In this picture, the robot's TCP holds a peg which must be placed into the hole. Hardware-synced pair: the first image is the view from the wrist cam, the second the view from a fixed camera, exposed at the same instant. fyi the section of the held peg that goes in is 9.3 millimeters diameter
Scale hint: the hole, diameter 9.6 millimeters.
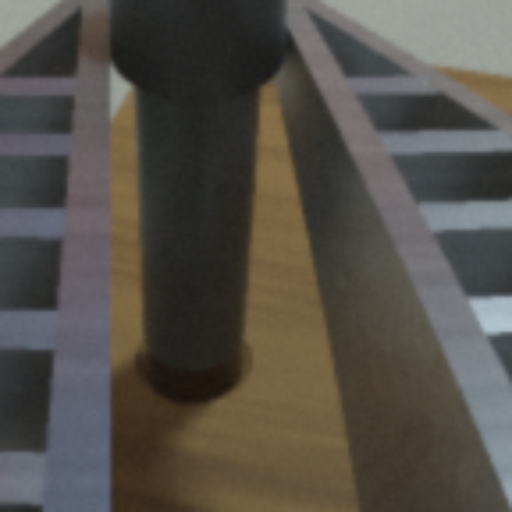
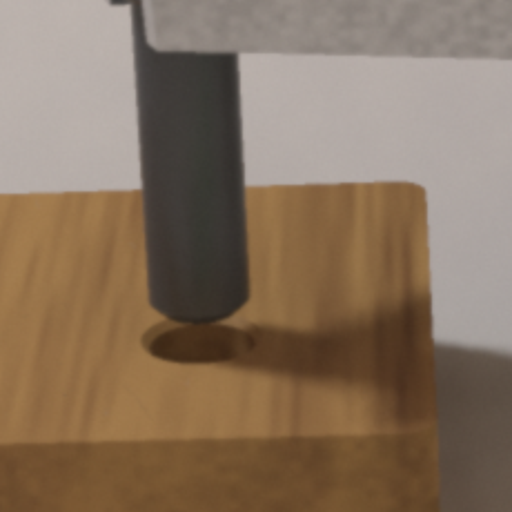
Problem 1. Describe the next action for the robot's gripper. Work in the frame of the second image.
It's lined up and straight, so slide it straight in.
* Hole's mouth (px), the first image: (193, 359)
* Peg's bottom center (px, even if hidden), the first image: (193, 339)
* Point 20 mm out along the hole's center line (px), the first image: (197, 201)
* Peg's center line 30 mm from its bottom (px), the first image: (197, 65)
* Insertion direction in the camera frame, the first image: [0.05, 0.84, 0.53]
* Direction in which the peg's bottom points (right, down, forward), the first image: [0.05, 0.84, 0.54]
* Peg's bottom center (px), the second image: (200, 308)
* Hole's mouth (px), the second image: (201, 338)
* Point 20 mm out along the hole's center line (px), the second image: (189, 132)
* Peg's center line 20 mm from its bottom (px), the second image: (188, 101)
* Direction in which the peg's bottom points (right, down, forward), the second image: [0.06, 0.93, 0.36]
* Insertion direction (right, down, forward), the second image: [0.06, 0.93, 0.36]
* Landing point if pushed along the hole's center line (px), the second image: (201, 338)
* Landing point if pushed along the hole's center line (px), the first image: (193, 359)
